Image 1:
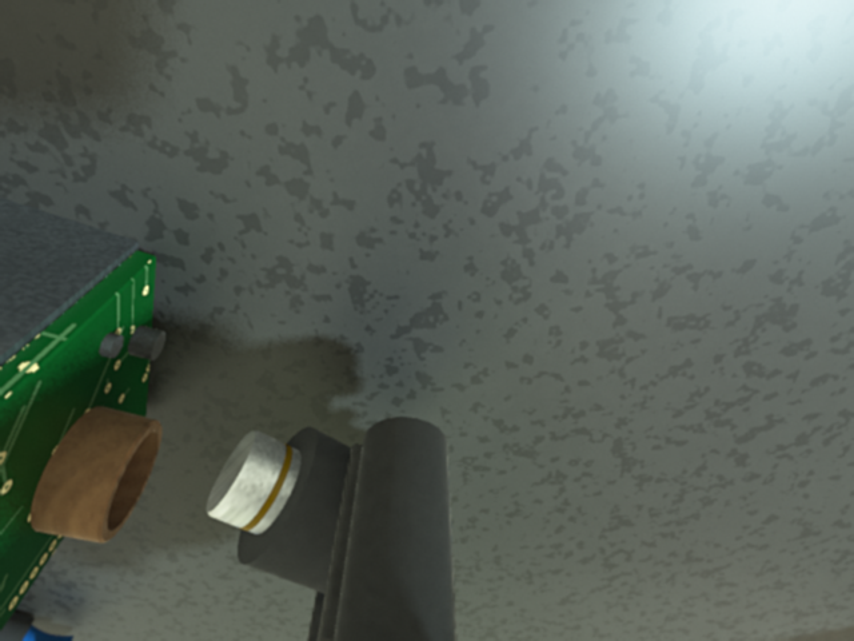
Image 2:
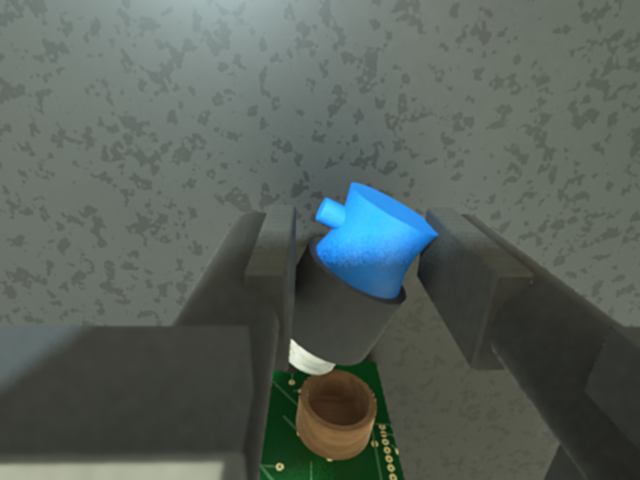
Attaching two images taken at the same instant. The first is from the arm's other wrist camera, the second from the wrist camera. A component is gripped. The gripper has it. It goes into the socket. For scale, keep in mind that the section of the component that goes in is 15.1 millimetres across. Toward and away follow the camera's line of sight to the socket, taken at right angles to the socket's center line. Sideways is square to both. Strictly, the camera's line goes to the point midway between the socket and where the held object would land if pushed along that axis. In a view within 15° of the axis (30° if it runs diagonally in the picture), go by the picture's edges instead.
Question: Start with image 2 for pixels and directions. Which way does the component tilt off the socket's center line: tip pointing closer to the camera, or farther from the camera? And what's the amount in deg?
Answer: Closer, 4°
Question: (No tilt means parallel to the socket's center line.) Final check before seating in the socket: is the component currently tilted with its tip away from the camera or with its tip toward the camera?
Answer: It is tilted with its tip 4° toward the camera.
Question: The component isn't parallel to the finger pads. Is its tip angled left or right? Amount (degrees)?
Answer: Left, 26°
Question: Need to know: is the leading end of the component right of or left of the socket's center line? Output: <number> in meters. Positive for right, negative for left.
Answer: -0.0103
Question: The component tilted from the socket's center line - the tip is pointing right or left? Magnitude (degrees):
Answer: Left, 19°
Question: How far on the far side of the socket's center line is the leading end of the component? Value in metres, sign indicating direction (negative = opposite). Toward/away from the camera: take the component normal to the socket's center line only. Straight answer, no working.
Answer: -0.0029
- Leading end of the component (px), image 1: (231, 469)
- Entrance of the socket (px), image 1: (134, 479)
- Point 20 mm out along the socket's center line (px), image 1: (248, 503)
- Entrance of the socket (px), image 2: (338, 397)
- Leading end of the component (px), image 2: (306, 351)
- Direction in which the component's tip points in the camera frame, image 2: [-0.45, 0.83, 0.34]
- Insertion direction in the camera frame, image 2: [-0.14, 0.91, 0.39]
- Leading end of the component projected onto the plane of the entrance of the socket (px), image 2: (299, 397)
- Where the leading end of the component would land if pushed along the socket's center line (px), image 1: (133, 447)
